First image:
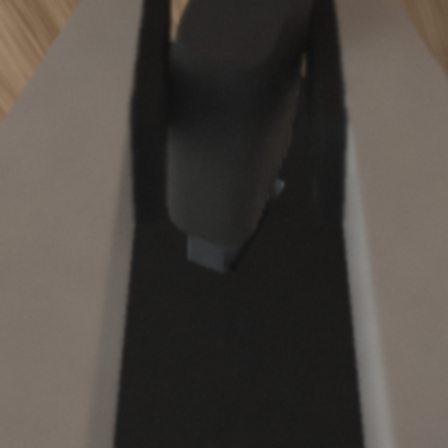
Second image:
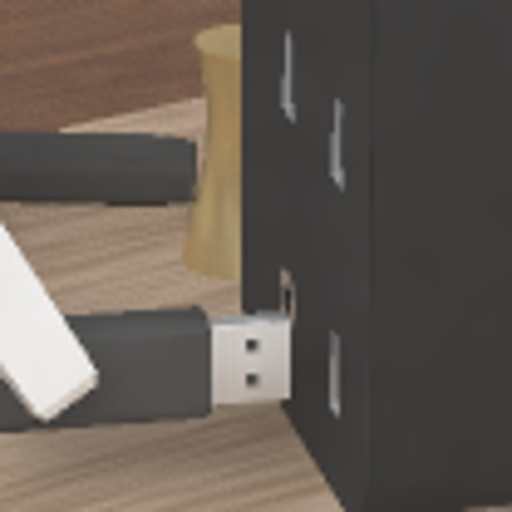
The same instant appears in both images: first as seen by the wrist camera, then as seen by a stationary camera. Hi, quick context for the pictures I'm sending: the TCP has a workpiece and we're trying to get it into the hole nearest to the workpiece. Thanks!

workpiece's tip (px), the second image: [288, 355]
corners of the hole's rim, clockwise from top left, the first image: [247, 164], [285, 182], [234, 272], [196, 253]
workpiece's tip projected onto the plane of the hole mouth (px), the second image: [335, 350]
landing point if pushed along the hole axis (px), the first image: [227, 243]
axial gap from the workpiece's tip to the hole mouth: 7.0 mm
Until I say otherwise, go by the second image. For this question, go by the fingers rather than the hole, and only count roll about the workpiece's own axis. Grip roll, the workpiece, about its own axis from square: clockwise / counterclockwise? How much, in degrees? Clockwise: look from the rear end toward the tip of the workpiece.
clockwise, 21 degrees
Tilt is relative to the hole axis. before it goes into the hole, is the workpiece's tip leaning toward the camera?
yes
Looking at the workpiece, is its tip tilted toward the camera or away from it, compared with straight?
toward
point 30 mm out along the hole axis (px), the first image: [240, 92]
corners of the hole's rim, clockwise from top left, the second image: [331, 327], [340, 340], [339, 419], [330, 405]
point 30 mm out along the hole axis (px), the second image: [132, 394]
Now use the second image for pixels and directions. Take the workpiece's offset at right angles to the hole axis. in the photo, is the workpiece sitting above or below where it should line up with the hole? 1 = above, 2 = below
1
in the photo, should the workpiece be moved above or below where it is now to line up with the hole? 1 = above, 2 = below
2
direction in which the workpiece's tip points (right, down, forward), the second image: [0.99, -0.09, 0.14]
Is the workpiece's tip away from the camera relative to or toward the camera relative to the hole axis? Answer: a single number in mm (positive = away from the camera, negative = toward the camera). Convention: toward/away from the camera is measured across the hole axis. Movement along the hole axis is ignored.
-1.4
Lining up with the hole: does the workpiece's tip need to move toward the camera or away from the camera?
away
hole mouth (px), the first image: [241, 217]
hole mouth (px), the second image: [335, 373]
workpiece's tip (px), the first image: [226, 218]
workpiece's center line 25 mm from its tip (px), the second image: [117, 368]
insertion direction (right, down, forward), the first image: [0.01, 0.53, 0.85]
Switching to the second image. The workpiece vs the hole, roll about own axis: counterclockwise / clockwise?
counterclockwise
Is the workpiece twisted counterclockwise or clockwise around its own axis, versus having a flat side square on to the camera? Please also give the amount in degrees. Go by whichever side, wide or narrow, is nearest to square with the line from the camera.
Can't tell exactly from this view: somewhere between 34 degrees clockwise and 6 degrees clockwise. A closer look or another angle would help.
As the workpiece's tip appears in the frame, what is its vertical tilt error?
Tip tilted down
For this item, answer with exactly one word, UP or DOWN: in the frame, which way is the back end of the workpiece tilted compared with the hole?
UP
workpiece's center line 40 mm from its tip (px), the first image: [240, 43]
